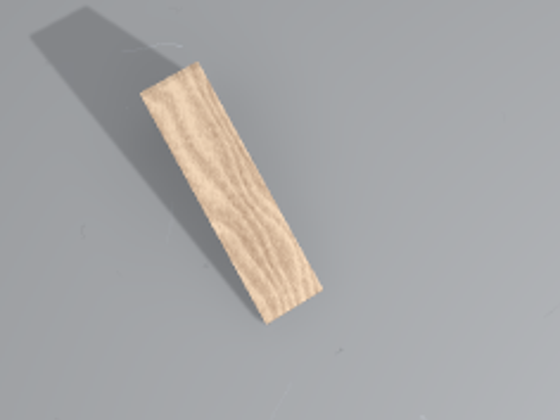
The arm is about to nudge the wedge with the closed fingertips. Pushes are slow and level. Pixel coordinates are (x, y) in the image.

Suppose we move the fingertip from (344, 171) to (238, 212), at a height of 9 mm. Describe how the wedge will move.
It slides, and turns clockwise by about 35° (seen from above).
